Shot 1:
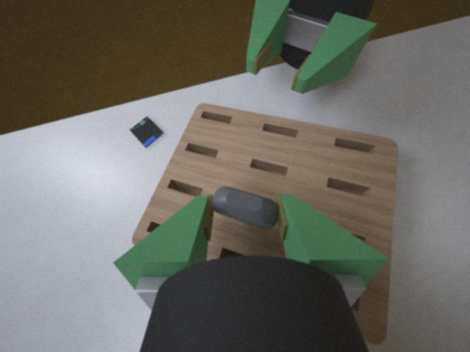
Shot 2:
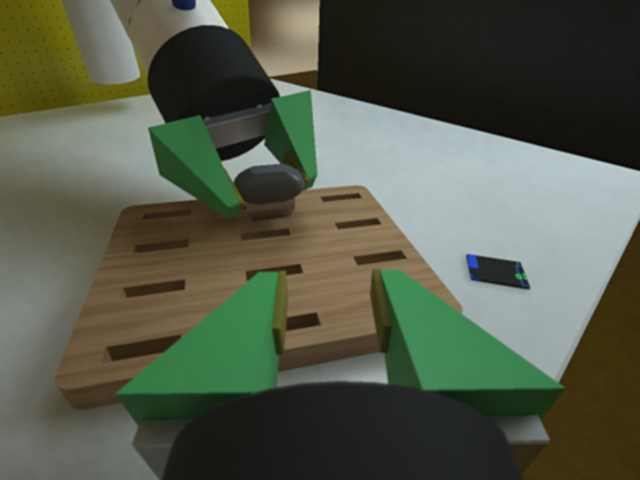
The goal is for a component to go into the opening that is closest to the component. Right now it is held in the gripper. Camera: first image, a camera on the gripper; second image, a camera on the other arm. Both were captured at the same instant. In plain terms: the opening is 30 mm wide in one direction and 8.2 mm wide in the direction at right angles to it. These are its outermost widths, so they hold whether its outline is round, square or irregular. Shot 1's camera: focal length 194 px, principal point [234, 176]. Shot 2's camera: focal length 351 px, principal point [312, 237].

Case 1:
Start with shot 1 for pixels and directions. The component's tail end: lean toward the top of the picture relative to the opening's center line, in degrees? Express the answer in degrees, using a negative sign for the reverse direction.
+7

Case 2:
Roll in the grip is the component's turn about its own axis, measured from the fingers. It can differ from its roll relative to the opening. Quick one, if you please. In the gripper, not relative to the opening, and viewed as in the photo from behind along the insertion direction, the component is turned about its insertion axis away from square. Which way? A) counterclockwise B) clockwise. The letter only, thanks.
B

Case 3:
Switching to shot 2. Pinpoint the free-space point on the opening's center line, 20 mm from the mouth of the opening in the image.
[263, 205]

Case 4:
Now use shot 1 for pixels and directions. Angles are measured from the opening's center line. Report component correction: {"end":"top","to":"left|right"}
{"end":"top","to":"left"}

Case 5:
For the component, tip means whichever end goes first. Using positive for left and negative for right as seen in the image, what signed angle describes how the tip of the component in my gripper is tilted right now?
3°

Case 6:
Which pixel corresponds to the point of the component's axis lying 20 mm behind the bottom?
[244, 208]

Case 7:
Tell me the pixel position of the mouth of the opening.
[255, 210]

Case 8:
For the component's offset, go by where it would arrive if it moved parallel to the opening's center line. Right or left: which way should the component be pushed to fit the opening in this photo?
It should be pushed to the right.

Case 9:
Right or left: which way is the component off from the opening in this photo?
It's off to the left.

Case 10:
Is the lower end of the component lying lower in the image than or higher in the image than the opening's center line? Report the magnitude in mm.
7.1 mm lower

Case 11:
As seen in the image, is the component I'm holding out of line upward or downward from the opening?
downward

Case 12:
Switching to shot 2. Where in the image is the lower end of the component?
[270, 216]

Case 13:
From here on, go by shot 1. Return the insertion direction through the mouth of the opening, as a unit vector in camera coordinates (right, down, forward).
[0.12, 0.37, 0.92]

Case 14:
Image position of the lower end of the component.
[245, 218]

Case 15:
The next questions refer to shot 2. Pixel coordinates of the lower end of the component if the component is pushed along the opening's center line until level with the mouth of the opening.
[271, 225]

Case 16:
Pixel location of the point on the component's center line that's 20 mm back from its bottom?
[269, 189]

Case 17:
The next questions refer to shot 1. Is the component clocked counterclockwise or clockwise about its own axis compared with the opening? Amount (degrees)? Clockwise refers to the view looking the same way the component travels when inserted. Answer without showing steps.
0 degrees

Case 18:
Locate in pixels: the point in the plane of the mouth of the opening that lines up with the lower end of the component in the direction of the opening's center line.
[246, 219]

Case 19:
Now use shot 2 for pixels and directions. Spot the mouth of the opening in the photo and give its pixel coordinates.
[265, 234]

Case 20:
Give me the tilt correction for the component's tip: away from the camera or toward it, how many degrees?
Toward the camera, 7°

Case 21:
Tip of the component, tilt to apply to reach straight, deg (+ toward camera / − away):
7°
